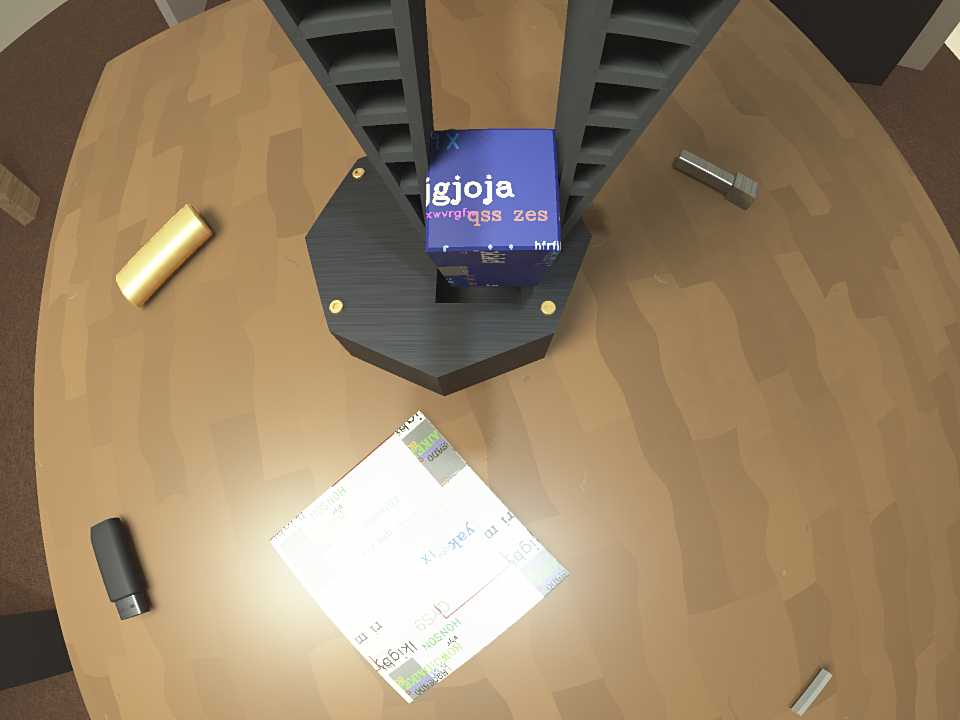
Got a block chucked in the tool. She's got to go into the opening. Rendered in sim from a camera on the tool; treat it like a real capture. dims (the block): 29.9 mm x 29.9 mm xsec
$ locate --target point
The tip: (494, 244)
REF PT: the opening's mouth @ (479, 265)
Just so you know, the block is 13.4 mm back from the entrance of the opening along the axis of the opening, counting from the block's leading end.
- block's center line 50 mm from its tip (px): (492, 200)
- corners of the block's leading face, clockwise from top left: (454, 207), (533, 206), (535, 283), (454, 284)
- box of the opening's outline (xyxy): [435, 230, 521, 303]
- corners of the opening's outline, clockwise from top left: (439, 230), (519, 230), (521, 303), (435, 302)
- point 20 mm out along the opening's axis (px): (478, 237)
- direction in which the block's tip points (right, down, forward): [0.04, -0.03, 1.00]
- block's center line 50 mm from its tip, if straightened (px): (496, 147)
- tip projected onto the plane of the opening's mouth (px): (493, 262)

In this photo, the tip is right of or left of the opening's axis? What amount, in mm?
right, 6 mm

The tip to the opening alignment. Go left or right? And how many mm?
left, 6 mm

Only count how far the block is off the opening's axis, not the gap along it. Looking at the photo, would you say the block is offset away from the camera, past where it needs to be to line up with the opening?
Yes

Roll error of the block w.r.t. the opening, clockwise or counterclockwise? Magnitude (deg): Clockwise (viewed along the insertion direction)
counterclockwise, 1°

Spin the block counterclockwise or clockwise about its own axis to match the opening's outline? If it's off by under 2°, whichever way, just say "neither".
neither

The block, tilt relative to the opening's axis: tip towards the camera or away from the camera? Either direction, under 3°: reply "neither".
away

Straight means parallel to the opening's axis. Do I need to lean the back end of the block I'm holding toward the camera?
No.

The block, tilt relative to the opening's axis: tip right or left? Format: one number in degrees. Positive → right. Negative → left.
1
